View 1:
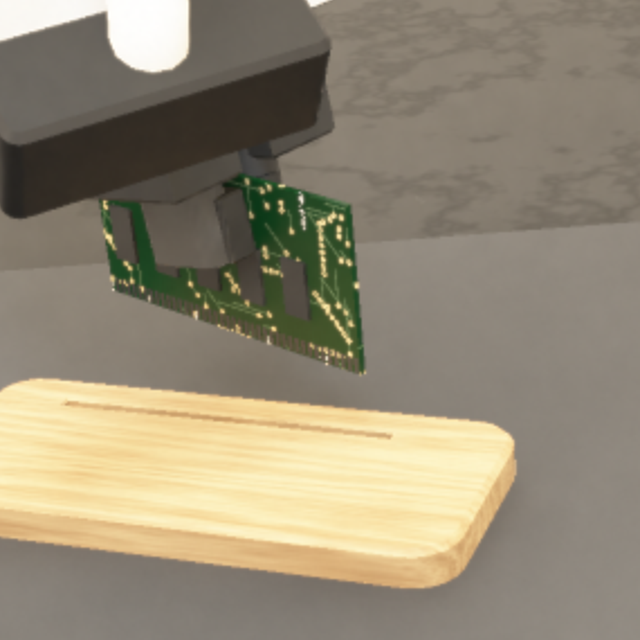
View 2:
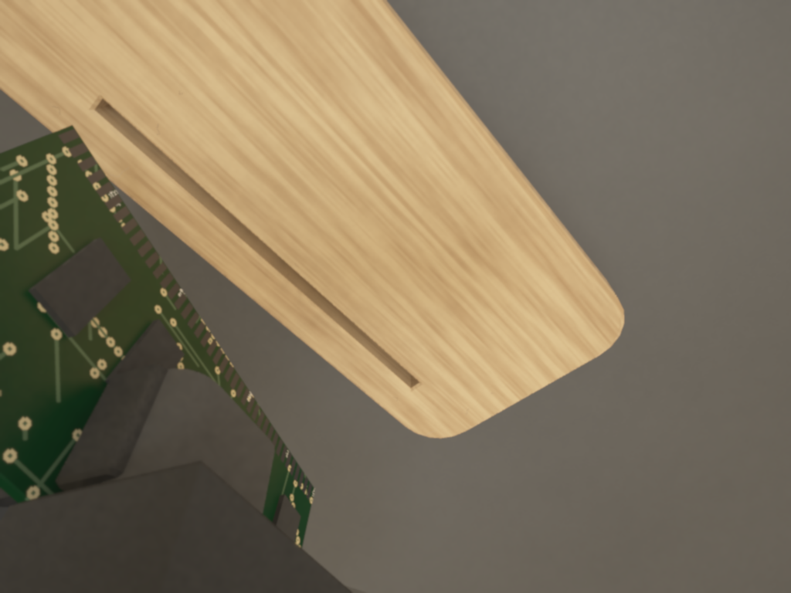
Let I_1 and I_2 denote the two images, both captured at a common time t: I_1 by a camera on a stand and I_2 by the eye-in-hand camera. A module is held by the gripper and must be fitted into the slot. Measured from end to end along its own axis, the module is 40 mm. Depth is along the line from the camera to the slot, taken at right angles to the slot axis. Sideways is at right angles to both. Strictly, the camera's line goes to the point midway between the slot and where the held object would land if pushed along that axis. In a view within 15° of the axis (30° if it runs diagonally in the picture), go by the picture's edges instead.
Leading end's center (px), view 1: [233, 329]
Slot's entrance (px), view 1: [223, 417]
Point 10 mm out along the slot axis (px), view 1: [218, 379]
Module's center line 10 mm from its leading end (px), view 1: [228, 290]
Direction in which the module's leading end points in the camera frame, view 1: [0.07, 0.83, 0.55]
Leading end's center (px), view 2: [216, 347]
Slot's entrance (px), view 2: [279, 266]
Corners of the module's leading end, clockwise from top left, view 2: [72, 141], [81, 137], [311, 482], [304, 484]
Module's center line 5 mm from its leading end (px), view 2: [206, 365]
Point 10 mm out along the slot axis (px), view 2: [266, 292]
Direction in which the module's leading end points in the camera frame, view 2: [0.05, -0.52, 0.85]
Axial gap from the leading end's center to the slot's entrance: 17 mm
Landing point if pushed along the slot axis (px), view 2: [245, 296]
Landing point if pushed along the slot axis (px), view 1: [241, 396]
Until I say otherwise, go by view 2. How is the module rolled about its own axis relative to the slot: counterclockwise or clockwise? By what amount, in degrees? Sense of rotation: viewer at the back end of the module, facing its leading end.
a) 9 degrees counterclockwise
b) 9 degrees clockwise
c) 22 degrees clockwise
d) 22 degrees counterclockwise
c
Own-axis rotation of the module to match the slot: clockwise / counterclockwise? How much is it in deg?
Counterclockwise, 22 degrees
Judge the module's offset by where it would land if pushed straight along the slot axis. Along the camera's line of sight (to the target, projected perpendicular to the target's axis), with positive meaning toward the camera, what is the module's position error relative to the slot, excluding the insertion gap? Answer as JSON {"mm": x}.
{"mm": -10}
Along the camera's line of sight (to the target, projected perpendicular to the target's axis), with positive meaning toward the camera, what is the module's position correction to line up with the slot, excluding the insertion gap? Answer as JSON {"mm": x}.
{"mm": 10}
